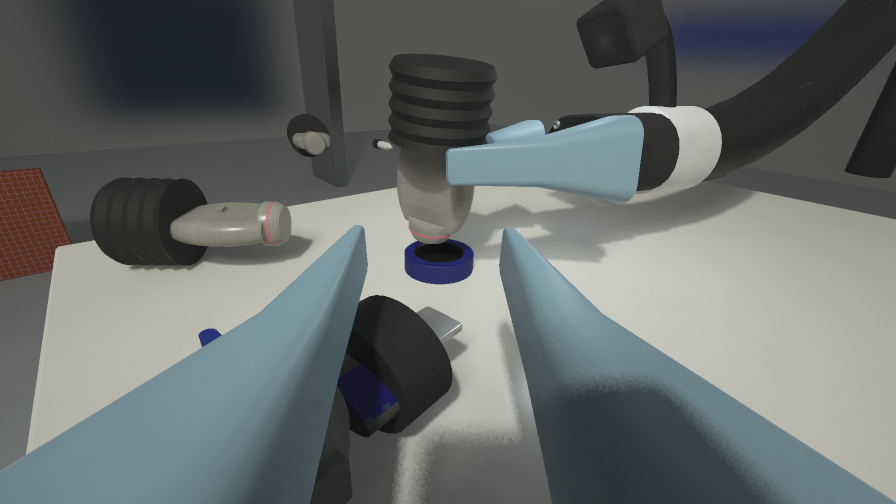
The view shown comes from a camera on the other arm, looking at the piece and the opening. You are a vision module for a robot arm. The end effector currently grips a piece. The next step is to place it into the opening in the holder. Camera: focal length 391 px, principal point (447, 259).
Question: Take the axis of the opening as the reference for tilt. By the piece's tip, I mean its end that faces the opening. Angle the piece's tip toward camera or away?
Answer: toward

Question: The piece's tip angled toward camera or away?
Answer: away

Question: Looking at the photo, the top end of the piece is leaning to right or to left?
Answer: right

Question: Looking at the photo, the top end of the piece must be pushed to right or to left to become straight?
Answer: left

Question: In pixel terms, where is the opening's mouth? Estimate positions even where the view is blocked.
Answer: (439, 251)

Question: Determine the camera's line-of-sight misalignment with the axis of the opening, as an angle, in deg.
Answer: 65

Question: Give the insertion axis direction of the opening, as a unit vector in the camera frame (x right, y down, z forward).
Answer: [-0.03, 0.90, 0.44]

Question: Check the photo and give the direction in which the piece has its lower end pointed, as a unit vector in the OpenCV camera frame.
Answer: [-0.09, 0.83, 0.55]

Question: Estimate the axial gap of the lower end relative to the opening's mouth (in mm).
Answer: 12

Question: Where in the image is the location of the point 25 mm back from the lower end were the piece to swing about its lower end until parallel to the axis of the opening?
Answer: (431, 189)

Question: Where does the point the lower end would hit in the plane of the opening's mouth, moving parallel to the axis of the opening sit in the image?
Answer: (430, 253)
